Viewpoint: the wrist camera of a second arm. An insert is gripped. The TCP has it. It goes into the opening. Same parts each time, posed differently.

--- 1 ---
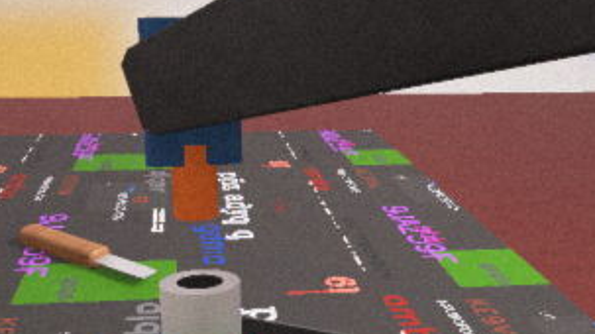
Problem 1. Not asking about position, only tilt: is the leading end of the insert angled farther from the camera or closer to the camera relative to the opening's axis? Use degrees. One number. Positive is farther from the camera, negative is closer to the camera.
0
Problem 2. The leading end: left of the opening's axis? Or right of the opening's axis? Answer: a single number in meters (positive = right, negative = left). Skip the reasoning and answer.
-0.0001
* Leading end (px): [196, 216]

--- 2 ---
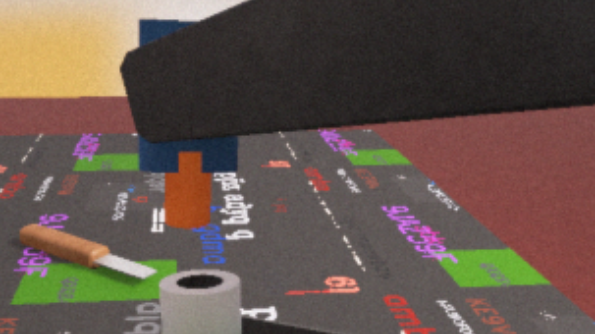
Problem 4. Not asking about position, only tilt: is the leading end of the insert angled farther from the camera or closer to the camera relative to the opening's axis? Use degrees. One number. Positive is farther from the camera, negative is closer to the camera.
3
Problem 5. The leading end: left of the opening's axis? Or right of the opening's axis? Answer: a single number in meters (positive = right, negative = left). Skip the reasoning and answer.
-0.0015
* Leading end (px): [187, 222]

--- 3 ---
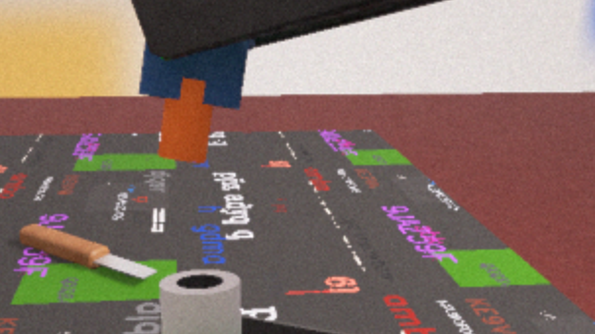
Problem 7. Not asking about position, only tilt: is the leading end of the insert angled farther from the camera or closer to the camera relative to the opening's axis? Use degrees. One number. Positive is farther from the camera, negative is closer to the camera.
-4
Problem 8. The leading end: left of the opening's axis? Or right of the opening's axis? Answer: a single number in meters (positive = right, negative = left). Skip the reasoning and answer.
-0.0019
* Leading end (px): [181, 159]

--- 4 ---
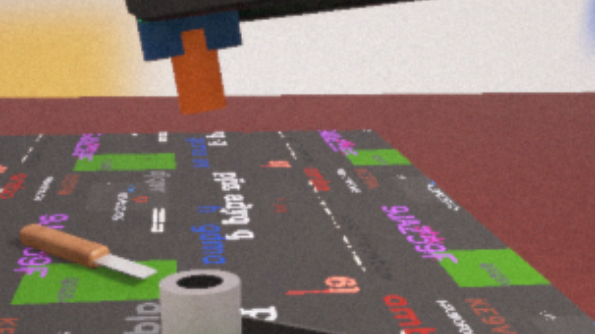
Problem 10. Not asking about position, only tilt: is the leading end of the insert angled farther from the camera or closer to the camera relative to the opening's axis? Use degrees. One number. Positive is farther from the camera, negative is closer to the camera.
-1
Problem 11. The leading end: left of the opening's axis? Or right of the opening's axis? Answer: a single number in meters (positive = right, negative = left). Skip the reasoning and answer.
0.0018
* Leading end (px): [204, 110]

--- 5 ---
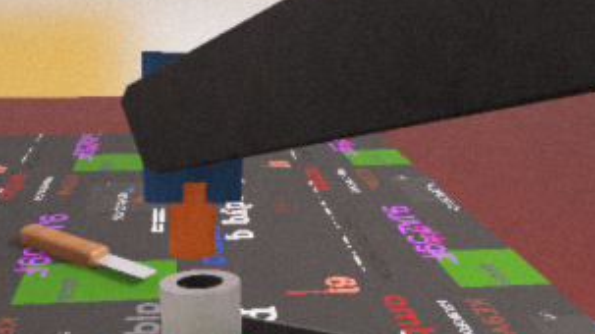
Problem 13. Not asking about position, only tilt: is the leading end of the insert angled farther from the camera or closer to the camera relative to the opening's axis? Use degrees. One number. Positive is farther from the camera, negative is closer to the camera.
0
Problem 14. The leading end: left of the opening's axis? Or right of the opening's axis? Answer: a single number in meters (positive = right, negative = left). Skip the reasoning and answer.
-0.0009
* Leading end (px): [192, 253]

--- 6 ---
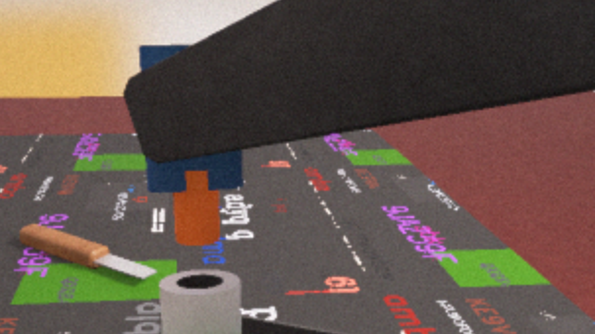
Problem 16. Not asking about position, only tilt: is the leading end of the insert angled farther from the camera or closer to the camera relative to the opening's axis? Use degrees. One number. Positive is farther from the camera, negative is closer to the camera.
0
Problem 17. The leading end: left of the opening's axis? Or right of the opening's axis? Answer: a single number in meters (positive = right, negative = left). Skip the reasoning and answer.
0.0000
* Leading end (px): [198, 240]

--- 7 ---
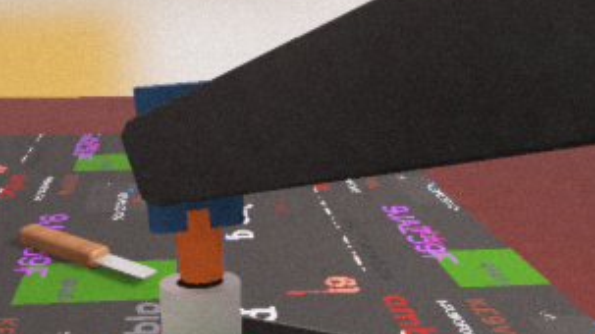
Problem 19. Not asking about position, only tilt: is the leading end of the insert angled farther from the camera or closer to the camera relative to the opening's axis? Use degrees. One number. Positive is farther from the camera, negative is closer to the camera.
1
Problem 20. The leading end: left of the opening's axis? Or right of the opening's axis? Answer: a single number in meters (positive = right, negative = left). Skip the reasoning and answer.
0.0005
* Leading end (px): [202, 276]

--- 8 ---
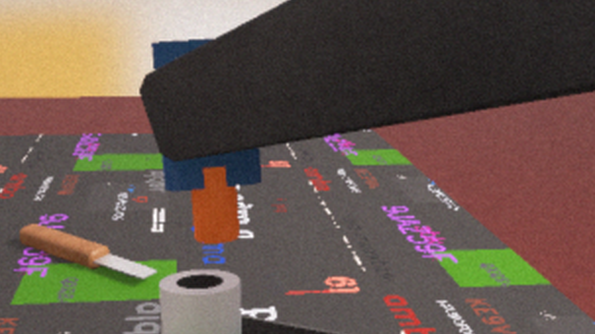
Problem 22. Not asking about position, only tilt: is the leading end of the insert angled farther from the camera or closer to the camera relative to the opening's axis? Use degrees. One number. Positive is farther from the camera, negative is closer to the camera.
-1
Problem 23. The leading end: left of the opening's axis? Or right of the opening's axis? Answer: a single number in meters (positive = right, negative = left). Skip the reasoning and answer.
0.0030
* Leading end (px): [217, 238]
